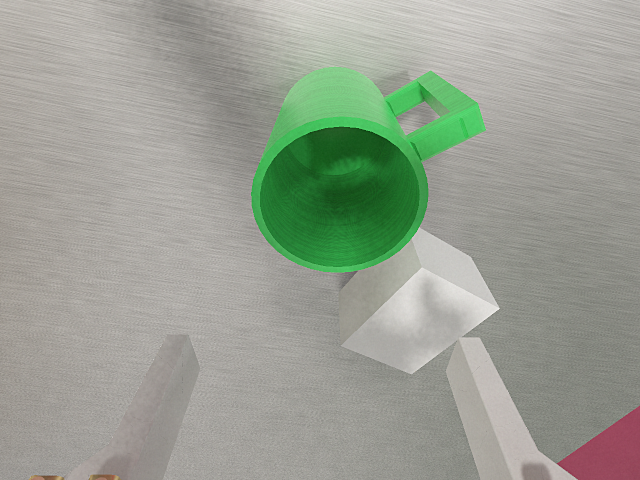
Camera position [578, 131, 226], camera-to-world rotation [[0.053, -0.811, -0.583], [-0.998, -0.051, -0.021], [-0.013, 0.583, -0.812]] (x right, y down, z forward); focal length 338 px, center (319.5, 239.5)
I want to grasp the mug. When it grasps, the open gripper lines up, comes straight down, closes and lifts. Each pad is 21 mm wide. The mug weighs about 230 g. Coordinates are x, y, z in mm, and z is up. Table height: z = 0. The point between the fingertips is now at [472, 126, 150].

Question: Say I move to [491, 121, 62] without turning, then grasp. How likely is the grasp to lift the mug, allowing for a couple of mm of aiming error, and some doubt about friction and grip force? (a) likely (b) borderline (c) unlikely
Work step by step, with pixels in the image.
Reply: Open fingertips: [247, 193] and [420, 194]
Their height above the table: 62 mm
Way in: clear.
The fingers overlap it by 43 mm from their tips.
Width at the pads: 70 mm
Once gripped, the pads press on it about 15° from head-on.
Weight: about 230 g
Center of mass: [346, 147], 22 mm horizontally from the middle of where it's gripped
The pads can hold that.
Answer: a

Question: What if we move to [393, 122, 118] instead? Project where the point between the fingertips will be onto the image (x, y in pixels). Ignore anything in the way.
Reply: [321, 390]

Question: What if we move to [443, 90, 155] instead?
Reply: [406, 412]
